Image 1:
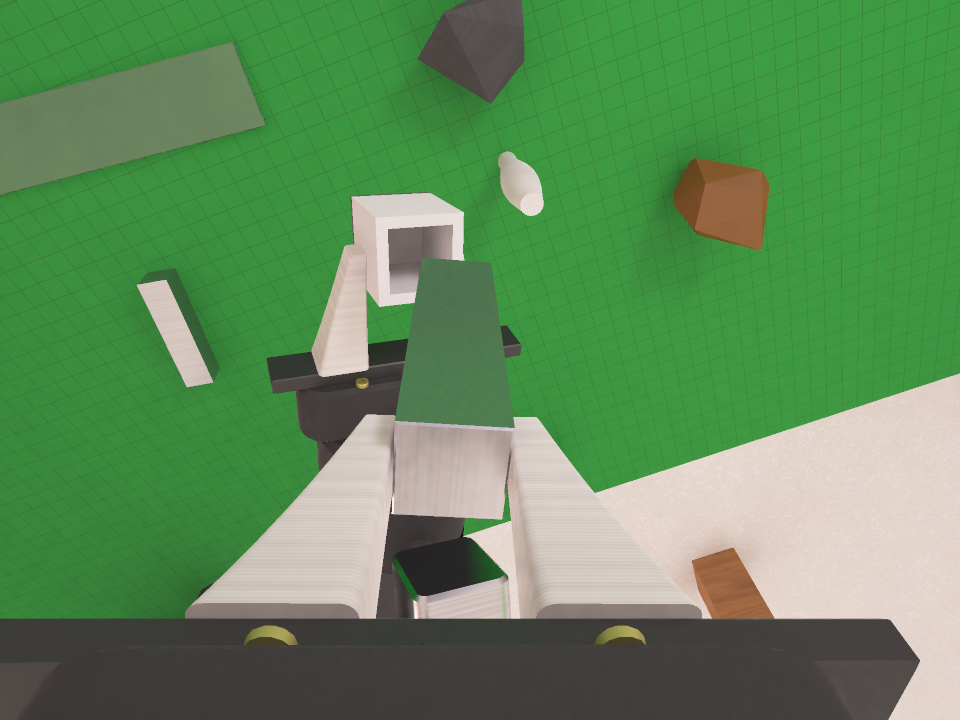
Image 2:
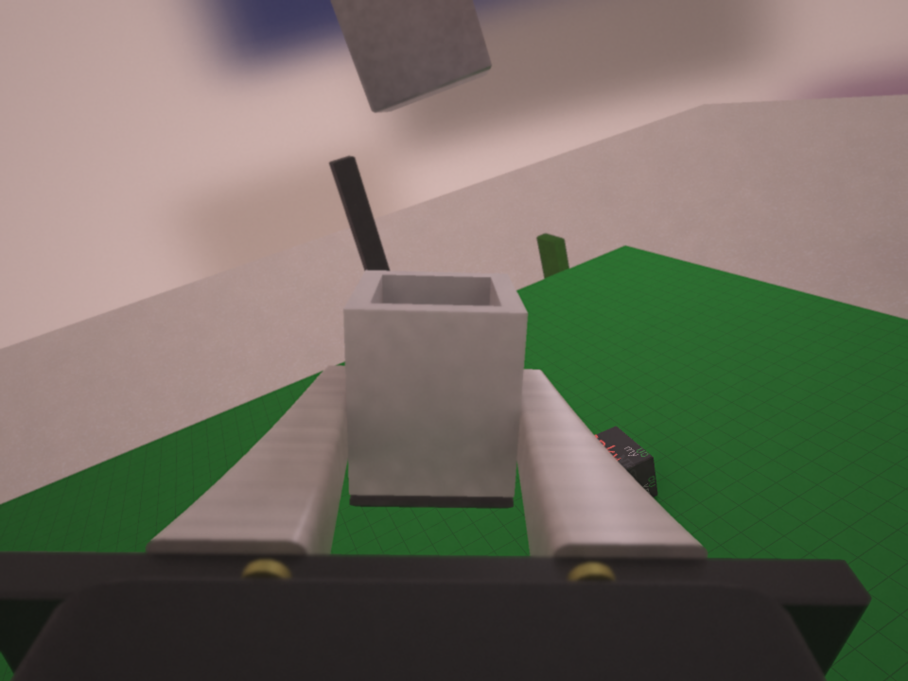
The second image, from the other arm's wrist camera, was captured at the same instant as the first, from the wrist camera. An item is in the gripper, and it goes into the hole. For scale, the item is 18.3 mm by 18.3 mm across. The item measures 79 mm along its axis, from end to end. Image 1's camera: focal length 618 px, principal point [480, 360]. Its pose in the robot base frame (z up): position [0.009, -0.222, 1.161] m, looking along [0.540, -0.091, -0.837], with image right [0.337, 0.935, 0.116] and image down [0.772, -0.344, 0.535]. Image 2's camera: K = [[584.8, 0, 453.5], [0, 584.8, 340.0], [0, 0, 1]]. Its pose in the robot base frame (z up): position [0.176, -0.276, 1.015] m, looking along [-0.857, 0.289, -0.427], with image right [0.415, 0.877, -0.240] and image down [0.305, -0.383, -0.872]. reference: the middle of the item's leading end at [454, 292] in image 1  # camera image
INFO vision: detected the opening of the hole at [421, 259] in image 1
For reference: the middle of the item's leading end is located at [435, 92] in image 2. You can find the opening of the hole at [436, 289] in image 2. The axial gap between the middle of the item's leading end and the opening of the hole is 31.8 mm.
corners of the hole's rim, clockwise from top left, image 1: [387, 229], [452, 224], [452, 288], [390, 294]
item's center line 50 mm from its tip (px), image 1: [452, 384]
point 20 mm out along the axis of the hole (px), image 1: [442, 279]
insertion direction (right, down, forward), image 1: [-0.39, -0.41, 0.83]
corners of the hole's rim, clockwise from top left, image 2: [382, 274], [490, 277], [501, 306], [369, 303]
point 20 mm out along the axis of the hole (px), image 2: [439, 170]
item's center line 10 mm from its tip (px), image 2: [412, 25]
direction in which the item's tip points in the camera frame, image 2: [0.33, 0.88, 0.35]
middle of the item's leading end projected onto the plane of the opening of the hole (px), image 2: [431, 288]
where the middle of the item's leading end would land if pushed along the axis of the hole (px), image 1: [418, 259]
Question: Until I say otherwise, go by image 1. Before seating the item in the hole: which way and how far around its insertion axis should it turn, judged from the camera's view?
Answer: counterclockwise 3°
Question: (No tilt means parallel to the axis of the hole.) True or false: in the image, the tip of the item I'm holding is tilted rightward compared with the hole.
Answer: True
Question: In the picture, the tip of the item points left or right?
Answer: right
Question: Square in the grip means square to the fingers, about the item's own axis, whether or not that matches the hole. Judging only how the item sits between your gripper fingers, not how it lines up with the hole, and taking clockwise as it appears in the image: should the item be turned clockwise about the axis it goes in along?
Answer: No
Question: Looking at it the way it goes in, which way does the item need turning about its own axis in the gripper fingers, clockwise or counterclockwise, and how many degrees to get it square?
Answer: 3° counterclockwise
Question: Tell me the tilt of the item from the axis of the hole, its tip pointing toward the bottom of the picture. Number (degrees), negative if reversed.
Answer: -1
